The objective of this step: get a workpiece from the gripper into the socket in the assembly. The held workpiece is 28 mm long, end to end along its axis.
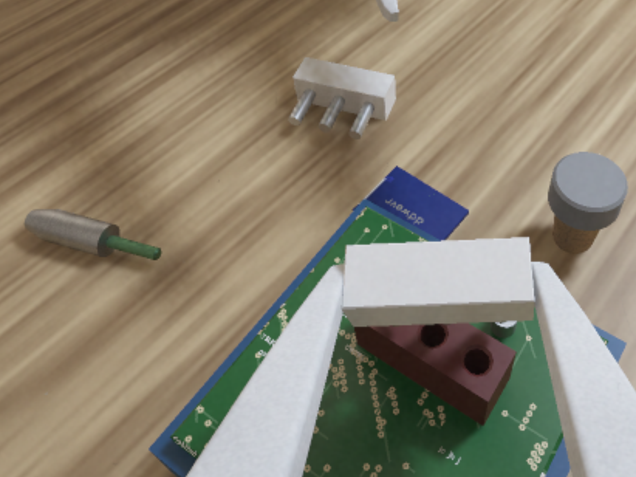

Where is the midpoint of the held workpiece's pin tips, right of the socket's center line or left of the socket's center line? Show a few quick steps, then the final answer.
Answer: Bottom at [448, 314], socket at [432, 333]
Gap along the axis ≈ 6.0 mm
Pushed straight in, it lands at [447, 326]
Its miss has a component of 14.6 px right
Scale that way ≈ 4.24 px/mm
Offset = 14.6 / 4.24 = 3.4 mm
So: Right
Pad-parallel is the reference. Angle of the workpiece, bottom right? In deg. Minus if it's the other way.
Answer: 4
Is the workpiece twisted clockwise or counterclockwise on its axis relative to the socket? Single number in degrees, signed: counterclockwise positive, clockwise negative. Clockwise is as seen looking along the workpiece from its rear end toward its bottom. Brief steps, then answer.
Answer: Across its bottom, its midline runs from [387, 317] to [510, 312]
Matched to the socket, that would run from [397, 284] to [502, 346]
So it's rolled about 32° counterclockwise
So: 32
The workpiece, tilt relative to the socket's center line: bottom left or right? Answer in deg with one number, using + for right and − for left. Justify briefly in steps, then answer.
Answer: Bottom at [448, 314]
20 mm back along its center line: [440, 285]
If it were straight, that would be at [450, 271]
The difference has a component of 10.2 px left
At about 4.85 px/mm, that's 10.2 / 4.85 = 2.1 mm
Its rear end leans asin(2.1 / 20) = 6° that way, so its bottom points right
So: 6
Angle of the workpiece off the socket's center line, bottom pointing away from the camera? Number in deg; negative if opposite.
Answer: 9
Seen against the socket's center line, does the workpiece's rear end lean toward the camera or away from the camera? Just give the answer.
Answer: Toward
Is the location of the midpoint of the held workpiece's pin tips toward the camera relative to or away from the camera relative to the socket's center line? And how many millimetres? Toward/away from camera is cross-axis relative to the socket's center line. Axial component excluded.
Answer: Away, 1.9 mm
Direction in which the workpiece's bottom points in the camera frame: [0.10, 0.55, 0.83]
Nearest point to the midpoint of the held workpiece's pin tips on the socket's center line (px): [433, 322]
